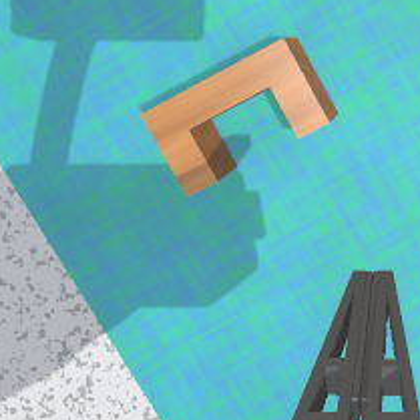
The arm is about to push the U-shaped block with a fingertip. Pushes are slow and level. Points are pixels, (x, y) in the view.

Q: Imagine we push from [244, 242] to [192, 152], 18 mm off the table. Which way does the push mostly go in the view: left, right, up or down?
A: up

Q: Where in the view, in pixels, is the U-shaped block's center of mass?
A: [239, 105]

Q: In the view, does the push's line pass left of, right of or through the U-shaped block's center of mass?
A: Left of it

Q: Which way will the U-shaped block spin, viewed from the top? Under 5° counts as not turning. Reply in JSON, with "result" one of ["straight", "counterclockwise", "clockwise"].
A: {"result": "clockwise"}
